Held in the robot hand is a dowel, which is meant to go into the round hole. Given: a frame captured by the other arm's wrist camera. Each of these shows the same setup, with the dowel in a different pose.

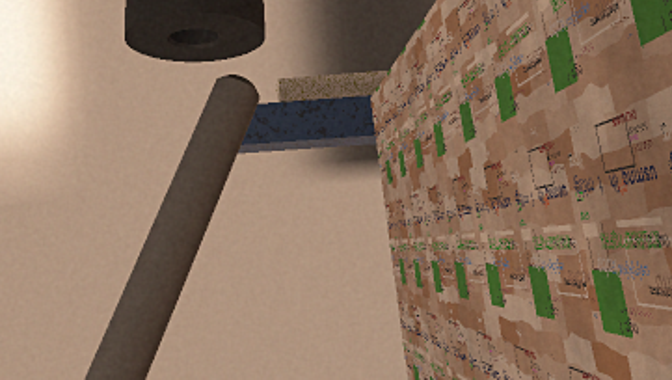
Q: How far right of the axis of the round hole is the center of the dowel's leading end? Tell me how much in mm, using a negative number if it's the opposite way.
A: 5.3

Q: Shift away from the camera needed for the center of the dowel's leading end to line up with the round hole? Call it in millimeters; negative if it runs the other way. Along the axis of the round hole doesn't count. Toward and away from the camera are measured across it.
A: 0.3

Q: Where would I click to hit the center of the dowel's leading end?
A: [240, 82]

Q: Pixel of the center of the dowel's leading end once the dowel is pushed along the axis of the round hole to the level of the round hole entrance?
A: [239, 37]

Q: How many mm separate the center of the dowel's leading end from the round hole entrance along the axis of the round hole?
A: 5.6 mm

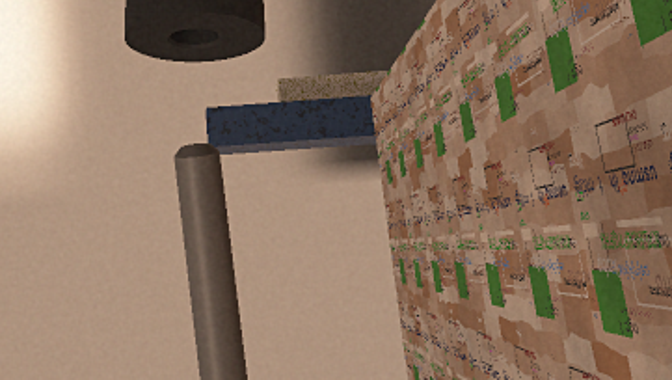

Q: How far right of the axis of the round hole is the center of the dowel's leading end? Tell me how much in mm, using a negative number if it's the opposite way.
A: 0.0

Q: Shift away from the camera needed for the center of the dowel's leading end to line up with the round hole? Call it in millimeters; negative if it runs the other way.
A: -5.0

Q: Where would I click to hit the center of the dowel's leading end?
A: [195, 145]

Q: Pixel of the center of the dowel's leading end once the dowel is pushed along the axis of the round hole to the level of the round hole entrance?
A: [194, 53]

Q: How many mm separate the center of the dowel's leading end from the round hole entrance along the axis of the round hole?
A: 11.5 mm

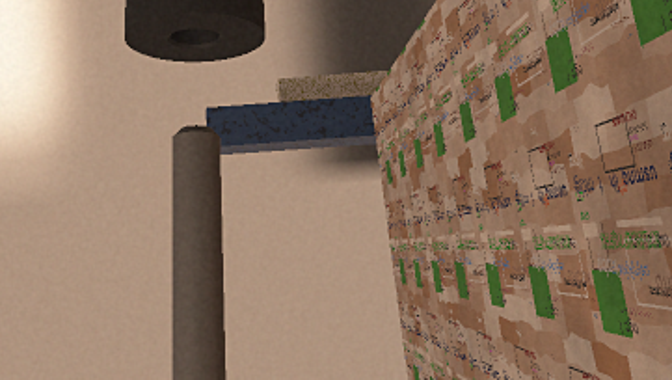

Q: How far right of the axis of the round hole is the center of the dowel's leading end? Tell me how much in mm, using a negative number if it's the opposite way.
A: 0.0

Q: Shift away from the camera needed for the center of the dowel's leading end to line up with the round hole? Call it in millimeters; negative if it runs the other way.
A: 0.0

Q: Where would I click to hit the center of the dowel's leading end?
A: [195, 129]

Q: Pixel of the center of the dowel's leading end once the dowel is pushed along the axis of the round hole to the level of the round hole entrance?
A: [194, 38]

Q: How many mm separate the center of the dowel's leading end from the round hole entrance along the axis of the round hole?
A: 10.9 mm

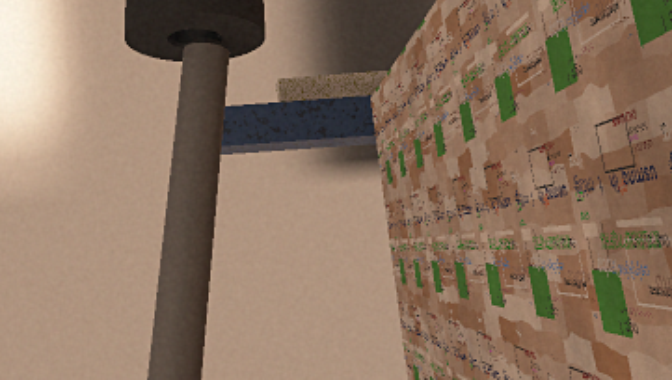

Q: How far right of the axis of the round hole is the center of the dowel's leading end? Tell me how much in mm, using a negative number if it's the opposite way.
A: 1.5

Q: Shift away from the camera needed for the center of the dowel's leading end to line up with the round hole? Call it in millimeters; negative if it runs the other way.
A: -0.6

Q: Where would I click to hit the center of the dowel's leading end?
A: [207, 43]

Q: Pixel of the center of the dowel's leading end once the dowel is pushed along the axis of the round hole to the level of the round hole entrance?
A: [207, 40]

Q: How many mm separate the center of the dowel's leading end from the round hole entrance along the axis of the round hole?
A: 0.3 mm

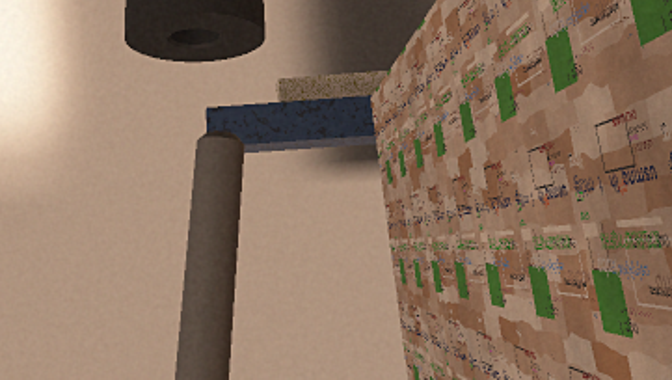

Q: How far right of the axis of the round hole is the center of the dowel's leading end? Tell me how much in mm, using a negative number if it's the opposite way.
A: 2.9

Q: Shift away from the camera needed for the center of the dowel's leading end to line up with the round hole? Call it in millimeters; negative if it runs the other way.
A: -0.6

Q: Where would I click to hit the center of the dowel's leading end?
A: [221, 135]

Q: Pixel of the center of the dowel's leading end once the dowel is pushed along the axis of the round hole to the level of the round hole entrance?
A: [218, 40]

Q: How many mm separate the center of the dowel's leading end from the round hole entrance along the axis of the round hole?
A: 11.5 mm

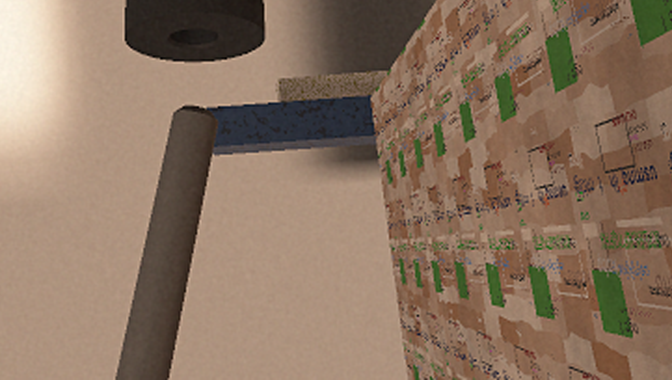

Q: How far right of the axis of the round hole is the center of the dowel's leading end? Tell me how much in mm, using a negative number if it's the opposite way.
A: 0.2

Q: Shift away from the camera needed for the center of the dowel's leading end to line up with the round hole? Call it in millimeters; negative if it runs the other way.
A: -3.3

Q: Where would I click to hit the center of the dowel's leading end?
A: [197, 110]

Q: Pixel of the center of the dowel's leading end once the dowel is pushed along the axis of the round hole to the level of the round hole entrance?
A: [196, 48]

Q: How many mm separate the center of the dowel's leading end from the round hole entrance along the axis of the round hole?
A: 7.8 mm

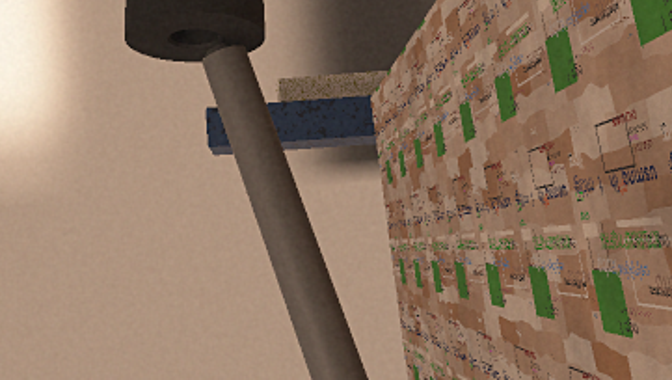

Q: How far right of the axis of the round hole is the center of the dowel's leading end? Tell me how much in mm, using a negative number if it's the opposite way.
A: 3.1

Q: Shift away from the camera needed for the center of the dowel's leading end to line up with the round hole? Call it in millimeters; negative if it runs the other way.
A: -0.5

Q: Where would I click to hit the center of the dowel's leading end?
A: [221, 48]

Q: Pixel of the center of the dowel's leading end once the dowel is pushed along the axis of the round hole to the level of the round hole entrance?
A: [221, 39]

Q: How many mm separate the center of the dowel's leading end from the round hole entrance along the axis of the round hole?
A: 1.0 mm

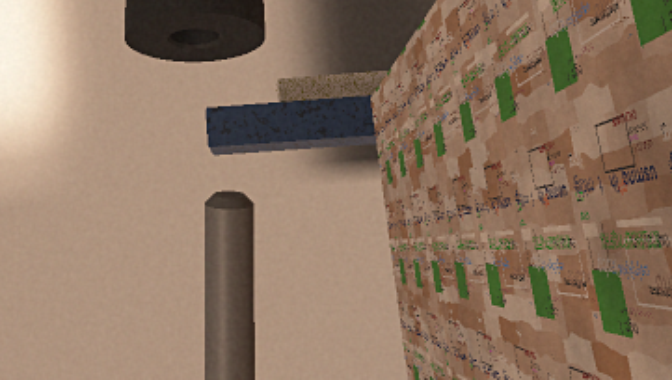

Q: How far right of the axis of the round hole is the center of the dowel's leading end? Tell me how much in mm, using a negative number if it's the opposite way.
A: 3.6

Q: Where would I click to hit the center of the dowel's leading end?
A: [229, 194]

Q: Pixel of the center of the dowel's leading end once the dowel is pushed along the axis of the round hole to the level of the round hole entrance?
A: [224, 38]

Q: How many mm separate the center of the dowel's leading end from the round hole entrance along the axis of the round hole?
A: 18.2 mm
